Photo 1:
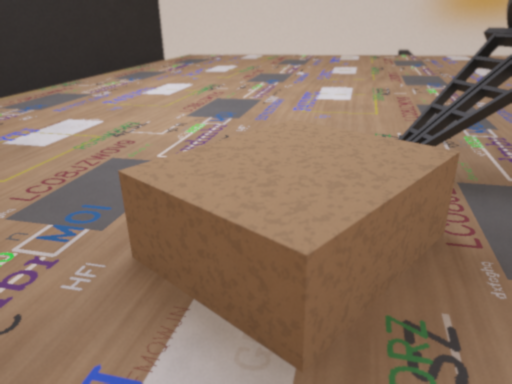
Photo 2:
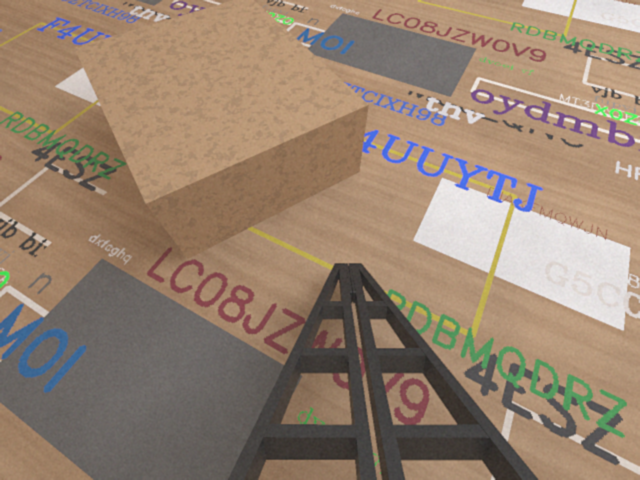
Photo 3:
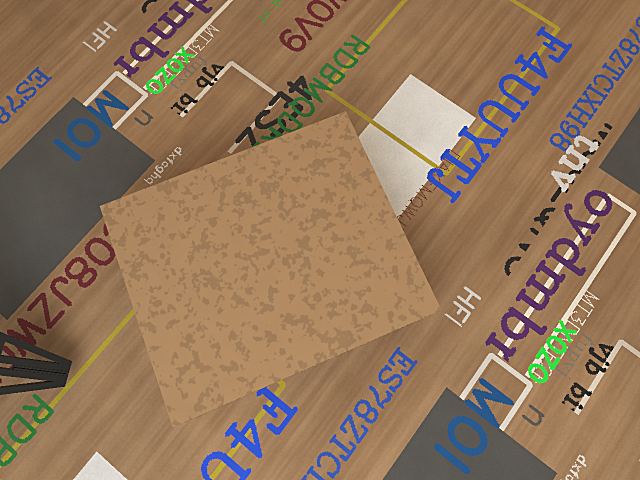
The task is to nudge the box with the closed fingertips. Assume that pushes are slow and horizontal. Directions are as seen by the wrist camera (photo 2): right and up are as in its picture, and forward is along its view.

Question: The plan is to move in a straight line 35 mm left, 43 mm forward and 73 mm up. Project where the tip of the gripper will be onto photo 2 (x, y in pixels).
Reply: [274, 122]

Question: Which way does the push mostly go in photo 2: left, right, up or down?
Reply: up

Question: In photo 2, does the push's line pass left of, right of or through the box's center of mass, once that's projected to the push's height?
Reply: Right of it

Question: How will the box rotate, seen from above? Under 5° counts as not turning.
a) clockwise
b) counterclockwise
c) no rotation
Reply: b

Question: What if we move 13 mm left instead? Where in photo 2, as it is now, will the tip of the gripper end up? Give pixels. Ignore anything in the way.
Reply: [314, 268]
